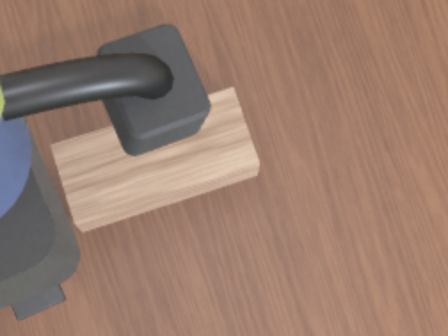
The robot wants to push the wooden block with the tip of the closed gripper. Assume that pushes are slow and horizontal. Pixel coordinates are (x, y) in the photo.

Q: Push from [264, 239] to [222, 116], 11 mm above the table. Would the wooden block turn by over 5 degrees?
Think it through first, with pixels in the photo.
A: In the photo, it goes mostly up.
The center of mass is at [156, 160].
The push's line passes right of the center of mass.
Pushing up, right of the center of mass, turns it counterclockwise.
Answer: Yes
